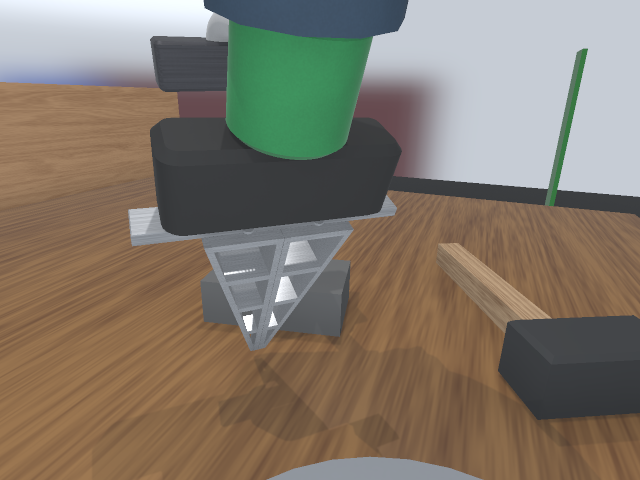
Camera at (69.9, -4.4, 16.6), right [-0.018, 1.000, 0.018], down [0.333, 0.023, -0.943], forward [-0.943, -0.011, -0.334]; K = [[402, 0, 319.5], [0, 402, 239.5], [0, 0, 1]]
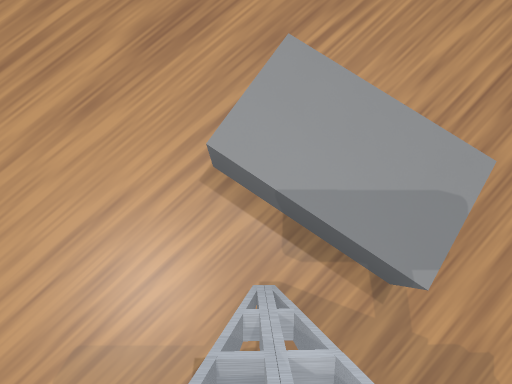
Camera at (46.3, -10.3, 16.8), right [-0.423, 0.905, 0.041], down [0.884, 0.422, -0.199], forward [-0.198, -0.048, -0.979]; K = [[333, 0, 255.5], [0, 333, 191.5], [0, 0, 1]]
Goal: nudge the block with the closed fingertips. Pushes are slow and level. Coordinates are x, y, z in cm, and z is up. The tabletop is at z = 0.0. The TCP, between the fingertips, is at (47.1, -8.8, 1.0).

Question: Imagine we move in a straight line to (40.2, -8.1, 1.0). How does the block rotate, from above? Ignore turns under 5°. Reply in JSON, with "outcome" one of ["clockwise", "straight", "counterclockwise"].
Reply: {"outcome": "straight"}

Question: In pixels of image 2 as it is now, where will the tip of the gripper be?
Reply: (333, 167)

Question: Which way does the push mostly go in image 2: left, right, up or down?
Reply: up

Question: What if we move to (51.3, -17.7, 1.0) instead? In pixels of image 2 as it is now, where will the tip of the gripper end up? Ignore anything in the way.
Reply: (41, 293)
